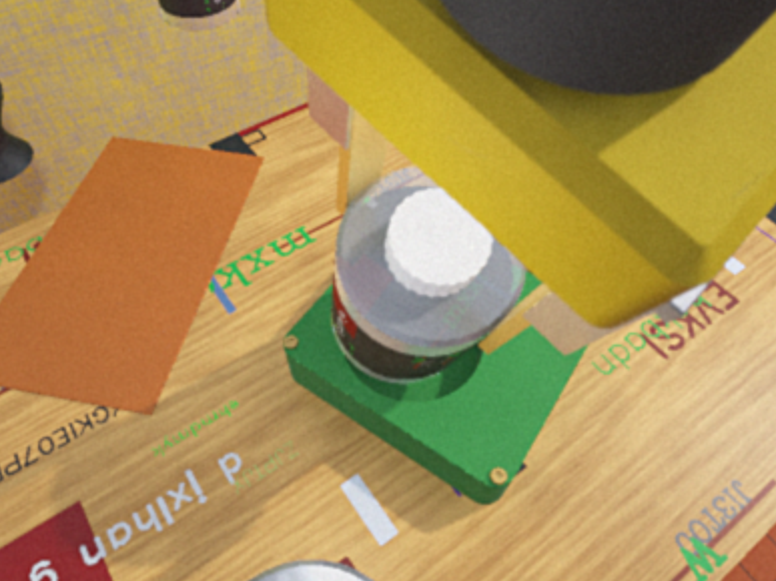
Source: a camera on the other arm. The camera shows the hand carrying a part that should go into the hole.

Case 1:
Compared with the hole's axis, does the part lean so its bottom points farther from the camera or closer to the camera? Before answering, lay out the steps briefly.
If it were straight, the part would be seen about 33° from end-on
It's seen about 17° from end-on
Its top leans 33 - 17 = 16° closer to the camera, so its bottom points farther from the camera
So: Farther
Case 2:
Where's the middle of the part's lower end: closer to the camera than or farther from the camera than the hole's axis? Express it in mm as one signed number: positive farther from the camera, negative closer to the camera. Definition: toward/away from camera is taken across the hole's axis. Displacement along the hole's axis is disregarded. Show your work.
Bottom at (400, 314), hole at (412, 336)
Gap along the axis ≈ 11.2 mm
Pushed straight in, it lands at (399, 327)
Its miss has a component of 7.5 px farther from the camera
Scale that way ≈ 1.86 px/mm
Offset = 7.5 / 1.86 = 4.0 mm
So: 4.0
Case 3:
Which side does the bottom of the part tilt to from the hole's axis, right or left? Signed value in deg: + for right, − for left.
-7
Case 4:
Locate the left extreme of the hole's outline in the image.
(342, 330)
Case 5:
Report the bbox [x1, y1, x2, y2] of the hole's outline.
[341, 279, 483, 402]
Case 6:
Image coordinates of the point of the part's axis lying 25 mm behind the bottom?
(408, 298)
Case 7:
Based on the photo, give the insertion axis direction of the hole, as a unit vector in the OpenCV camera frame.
[0.00, 0.56, 0.83]
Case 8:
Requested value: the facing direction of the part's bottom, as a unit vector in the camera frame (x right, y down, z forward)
[-0.10, 0.29, 0.95]
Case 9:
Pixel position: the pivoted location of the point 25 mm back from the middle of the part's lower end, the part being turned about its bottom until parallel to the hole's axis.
(402, 282)
